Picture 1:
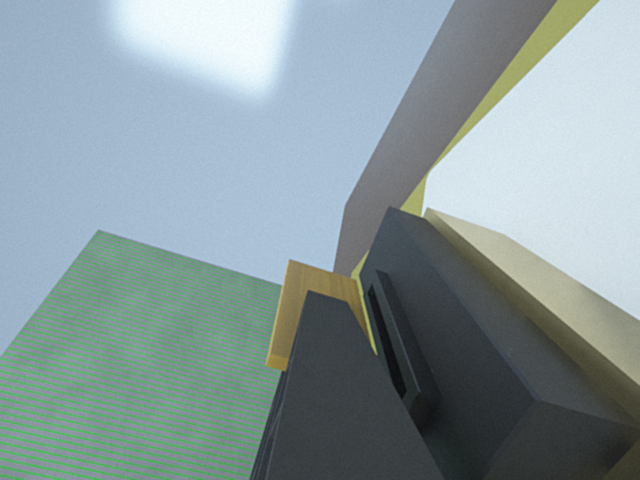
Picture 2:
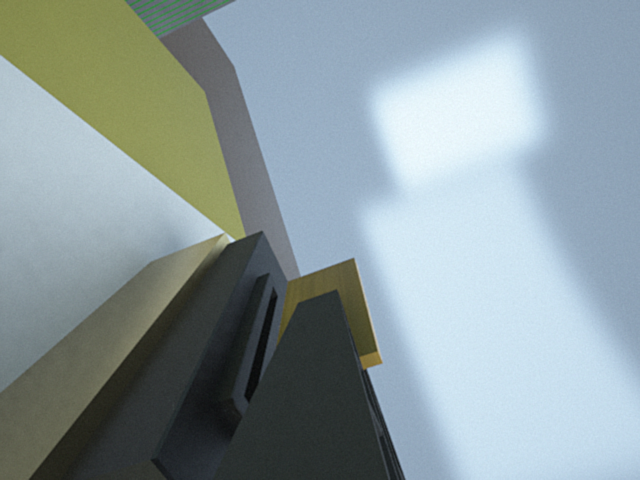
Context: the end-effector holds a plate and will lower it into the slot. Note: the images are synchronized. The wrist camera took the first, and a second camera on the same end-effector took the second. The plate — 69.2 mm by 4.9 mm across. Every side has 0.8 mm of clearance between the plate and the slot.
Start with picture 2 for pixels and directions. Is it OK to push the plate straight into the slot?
Yes. It's lined up and straight, so guide it straight in.
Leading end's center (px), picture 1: (363, 324)
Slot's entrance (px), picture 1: (382, 329)
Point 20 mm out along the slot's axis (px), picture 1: (336, 316)
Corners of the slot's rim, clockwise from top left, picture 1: (372, 282), (407, 391), (398, 406), (367, 292)
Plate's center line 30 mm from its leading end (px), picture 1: (294, 303)
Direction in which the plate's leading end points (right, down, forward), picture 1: [0.94, 0.31, 0.12]
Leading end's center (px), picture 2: (282, 325)
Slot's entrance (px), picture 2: (265, 333)
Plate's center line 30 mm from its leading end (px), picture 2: (351, 302)
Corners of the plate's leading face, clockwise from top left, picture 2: (287, 281), (291, 289), (274, 397), (268, 386)
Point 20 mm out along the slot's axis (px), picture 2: (310, 317)
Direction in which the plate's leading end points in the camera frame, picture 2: [-0.93, 0.35, 0.13]
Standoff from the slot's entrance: 8.0 mm
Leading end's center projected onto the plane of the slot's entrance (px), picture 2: (265, 332)
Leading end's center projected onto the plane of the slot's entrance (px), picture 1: (381, 329)
